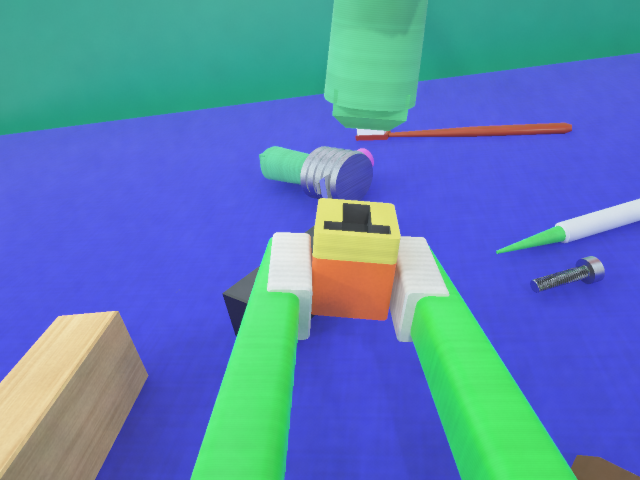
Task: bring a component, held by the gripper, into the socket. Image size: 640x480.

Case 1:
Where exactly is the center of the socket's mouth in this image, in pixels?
(356, 217)
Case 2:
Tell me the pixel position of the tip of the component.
(366, 122)
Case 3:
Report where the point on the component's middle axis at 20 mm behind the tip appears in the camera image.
(377, 29)
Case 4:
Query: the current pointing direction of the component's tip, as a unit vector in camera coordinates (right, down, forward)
[-0.06, 0.84, 0.53]
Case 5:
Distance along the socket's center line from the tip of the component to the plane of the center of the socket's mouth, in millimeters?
23.0 mm
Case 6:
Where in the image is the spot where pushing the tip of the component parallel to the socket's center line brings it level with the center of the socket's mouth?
(356, 211)
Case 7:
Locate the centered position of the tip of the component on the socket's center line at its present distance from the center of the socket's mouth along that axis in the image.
(366, 126)
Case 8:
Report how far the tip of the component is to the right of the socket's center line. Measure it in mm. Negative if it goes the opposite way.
-0.2
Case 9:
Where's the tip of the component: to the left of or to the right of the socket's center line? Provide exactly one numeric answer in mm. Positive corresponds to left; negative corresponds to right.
0.2
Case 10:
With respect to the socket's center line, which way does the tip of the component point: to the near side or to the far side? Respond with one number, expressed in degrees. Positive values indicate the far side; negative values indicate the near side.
3
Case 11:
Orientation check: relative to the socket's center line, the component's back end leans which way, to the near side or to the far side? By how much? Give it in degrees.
Near side, 3 deg
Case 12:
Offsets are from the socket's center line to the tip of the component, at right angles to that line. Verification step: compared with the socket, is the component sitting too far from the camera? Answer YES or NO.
YES
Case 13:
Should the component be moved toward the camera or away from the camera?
toward the camera
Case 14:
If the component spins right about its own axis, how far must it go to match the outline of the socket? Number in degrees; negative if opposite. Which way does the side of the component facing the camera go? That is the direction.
0
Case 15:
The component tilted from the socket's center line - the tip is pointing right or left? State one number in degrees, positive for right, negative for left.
0
